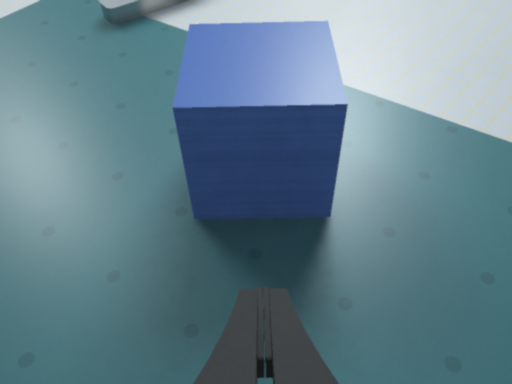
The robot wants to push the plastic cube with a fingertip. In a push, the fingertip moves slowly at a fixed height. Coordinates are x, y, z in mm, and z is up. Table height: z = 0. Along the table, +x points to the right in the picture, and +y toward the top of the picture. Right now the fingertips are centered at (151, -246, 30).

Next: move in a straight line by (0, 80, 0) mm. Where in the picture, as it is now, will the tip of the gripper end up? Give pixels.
(259, 113)

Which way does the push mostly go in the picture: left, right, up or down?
up

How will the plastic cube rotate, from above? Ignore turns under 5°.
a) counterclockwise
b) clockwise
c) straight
c

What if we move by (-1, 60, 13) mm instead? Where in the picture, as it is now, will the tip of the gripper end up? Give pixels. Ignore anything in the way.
(258, 118)
